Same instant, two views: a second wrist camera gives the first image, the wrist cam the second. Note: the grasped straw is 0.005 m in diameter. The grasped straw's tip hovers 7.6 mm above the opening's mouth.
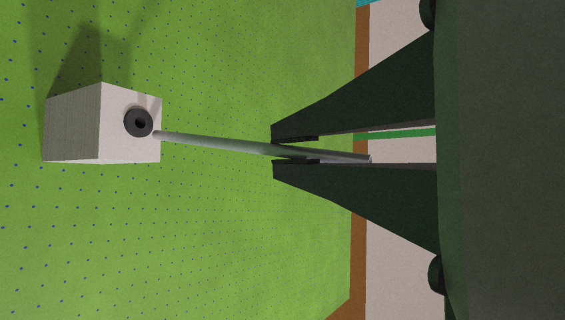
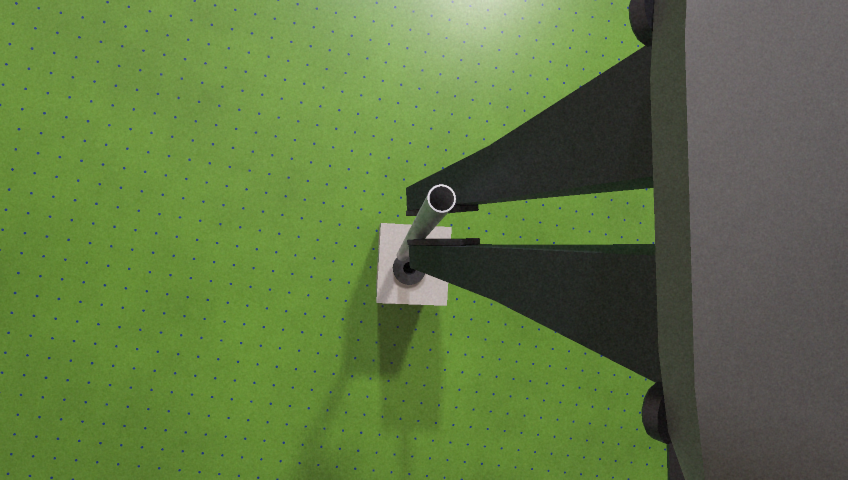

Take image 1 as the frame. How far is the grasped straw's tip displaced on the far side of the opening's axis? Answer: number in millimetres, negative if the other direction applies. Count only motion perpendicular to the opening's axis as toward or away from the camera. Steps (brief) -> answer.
Tip at (156, 134), opening at (140, 122)
Gap along the axis ≈ 7.6 mm
Pushed straight in, it lands at (147, 135)
Its miss has a component of 4.1 px away from the camera
Scale that way ≈ 1.76 px/mm
Offset = 4.1 / 1.76 = 2.3 mm
=> 2.3
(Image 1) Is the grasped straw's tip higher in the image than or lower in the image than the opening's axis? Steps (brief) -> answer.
Tip at (156, 134), opening at (140, 122)
Gap along the axis ≈ 7.6 mm
Pushed straight in, it lands at (147, 135)
Its miss has a component of 13.7 px down in the image
Scale that way ≈ 1.96 px/mm
Offset = 13.7 / 1.96 = 7.0 mm
=> Lower
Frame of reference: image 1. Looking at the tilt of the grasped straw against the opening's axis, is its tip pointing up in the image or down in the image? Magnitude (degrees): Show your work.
Tip at (156, 134)
50 mm back along its center line: (231, 144)
If it were straight, that would be at (231, 126)
The difference has a component of 17.8 px down in the image
At about 2.39 px/mm, that's 17.8 / 2.39 = 7.4 mm
Its rear end leans asin(7.4 / 50) = 9° that way, so its tip points up in the image
=> 9 degrees up
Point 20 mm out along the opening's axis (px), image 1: (165, 118)
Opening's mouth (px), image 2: (409, 268)
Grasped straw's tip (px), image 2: (402, 255)
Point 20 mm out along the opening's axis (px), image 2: (413, 273)
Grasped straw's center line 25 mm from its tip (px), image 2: (406, 249)
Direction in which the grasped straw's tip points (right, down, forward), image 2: [-0.11, 0.13, 0.99]
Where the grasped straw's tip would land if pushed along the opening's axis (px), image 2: (401, 254)
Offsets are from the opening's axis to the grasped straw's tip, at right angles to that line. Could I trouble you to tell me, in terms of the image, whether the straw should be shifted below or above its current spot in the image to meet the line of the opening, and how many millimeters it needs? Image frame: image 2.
Below, 6.4 mm
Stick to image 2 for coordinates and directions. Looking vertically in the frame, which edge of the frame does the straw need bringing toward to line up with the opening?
The bottom edge
